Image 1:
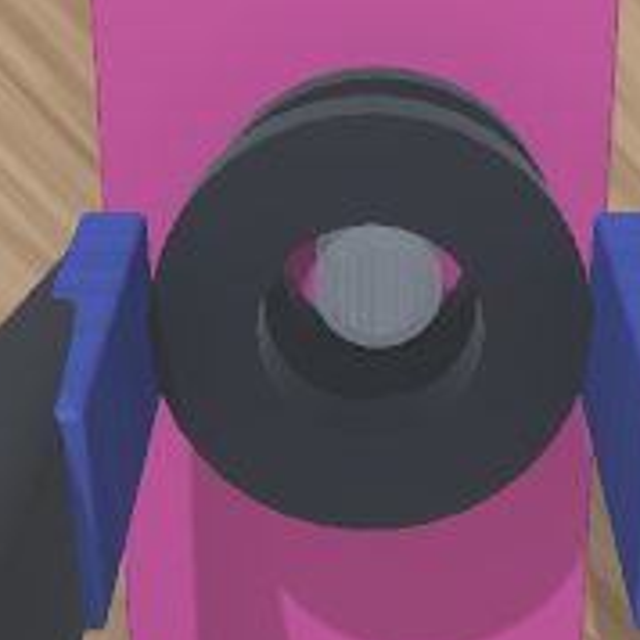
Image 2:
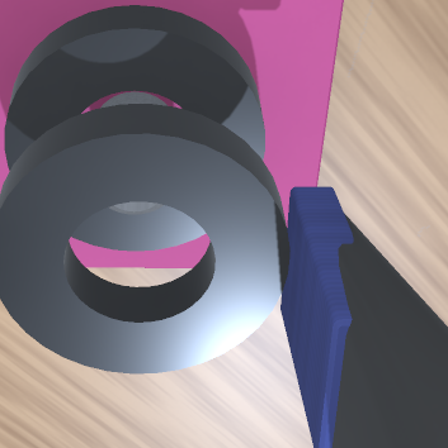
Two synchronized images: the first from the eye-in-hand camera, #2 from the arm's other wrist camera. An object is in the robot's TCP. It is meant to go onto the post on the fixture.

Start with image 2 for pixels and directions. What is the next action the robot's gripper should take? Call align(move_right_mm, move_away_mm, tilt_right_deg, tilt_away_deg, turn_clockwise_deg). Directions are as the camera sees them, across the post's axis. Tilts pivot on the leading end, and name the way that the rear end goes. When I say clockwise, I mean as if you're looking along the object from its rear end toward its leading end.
align(-0.9, -1.5, 0, 2, 0)
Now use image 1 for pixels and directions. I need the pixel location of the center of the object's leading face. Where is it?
[370, 303]
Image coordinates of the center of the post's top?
[378, 292]
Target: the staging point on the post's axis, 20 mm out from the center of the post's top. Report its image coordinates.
[381, 358]
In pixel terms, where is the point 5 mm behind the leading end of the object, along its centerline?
[370, 321]
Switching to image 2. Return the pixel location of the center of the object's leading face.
[139, 230]
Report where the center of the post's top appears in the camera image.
[134, 186]
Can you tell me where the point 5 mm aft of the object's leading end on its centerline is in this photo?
[139, 251]
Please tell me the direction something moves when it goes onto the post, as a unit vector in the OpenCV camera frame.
[0.01, -0.64, 0.77]
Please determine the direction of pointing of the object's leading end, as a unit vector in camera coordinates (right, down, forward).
[0.00, -0.61, 0.79]
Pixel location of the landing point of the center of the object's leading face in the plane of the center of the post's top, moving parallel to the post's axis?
[140, 194]
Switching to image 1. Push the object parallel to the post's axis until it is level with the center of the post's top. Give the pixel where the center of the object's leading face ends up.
[369, 277]
